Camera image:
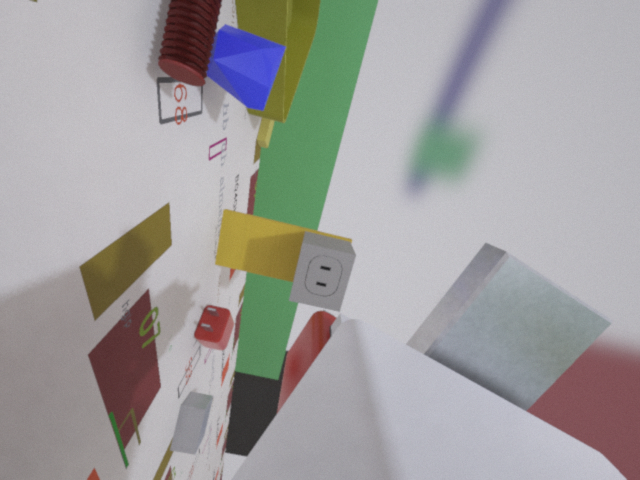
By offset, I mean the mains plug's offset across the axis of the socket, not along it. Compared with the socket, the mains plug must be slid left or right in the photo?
Right
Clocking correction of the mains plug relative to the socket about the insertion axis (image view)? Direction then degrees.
CCW 18 deg
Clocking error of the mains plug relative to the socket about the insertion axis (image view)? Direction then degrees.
CW 18 deg
